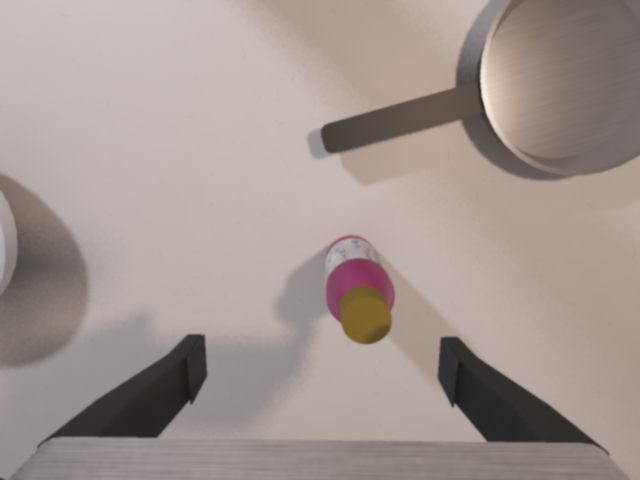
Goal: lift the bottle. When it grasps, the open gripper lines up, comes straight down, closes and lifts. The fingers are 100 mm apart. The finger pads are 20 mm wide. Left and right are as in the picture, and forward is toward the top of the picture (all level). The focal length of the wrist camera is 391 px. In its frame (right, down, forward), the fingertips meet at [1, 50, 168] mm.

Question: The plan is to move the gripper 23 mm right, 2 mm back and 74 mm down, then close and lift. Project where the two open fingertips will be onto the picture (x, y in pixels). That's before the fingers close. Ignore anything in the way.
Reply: [278, 298] and [441, 299]

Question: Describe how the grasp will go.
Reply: It's held firmly, and lifts cleanly.

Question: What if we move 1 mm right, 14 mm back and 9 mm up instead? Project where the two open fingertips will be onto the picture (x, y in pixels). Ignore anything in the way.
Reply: [203, 396] and [444, 399]

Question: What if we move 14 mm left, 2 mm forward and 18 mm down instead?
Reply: [188, 331] and [399, 333]
